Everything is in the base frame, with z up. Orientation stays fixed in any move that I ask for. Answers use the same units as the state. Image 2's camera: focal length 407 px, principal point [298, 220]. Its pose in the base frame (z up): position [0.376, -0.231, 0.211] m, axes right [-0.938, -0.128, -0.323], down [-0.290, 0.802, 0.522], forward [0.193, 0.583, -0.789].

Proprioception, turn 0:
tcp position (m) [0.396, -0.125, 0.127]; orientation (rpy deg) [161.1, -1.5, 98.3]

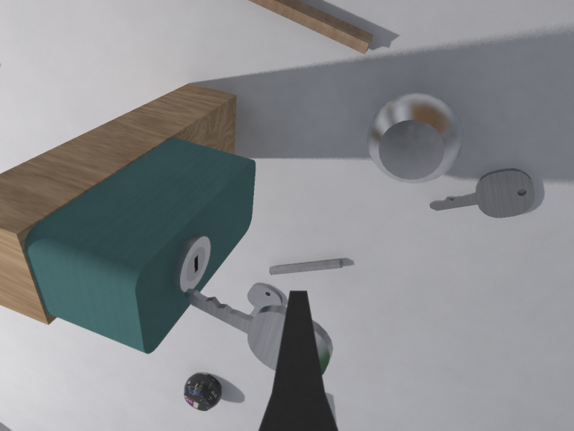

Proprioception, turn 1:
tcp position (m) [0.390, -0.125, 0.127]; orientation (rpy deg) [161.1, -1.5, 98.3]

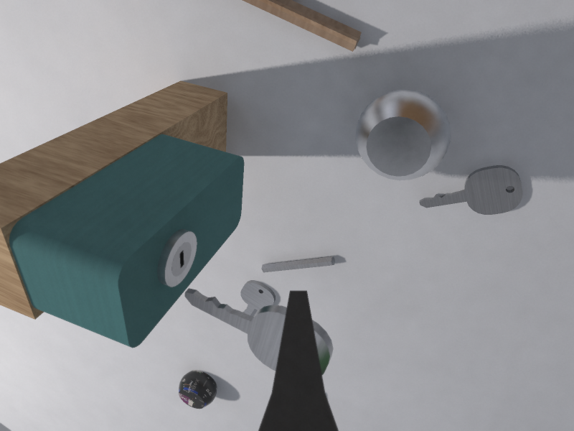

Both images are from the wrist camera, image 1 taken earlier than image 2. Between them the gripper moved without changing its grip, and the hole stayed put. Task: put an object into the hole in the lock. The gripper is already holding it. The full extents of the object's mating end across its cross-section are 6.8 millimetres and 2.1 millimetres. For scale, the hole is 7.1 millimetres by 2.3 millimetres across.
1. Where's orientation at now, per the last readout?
[161.1, -1.5, 98.3]

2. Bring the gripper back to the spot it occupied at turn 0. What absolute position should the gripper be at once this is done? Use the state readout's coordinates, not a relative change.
[0.396, -0.125, 0.127]
